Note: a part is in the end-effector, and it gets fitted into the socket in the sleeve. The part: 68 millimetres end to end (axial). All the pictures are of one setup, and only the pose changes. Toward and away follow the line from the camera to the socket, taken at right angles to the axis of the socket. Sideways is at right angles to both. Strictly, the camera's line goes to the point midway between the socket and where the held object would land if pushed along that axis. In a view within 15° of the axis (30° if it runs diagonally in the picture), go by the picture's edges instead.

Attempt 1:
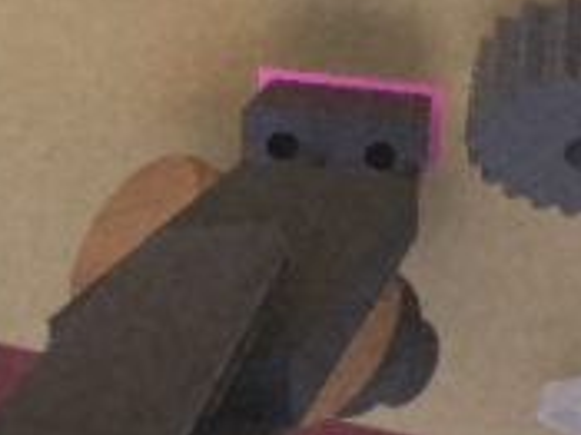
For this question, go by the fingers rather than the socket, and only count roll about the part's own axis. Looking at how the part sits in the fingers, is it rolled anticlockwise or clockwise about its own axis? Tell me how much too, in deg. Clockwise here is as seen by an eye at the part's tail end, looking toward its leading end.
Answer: Clockwise, 7°
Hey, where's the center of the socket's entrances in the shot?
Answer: (331, 152)

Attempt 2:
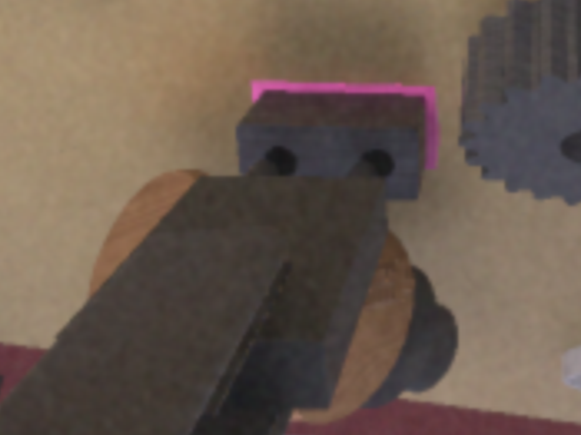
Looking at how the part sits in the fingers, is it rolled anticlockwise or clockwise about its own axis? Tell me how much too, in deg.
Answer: Clockwise, 5°
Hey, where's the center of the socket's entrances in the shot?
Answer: (328, 163)
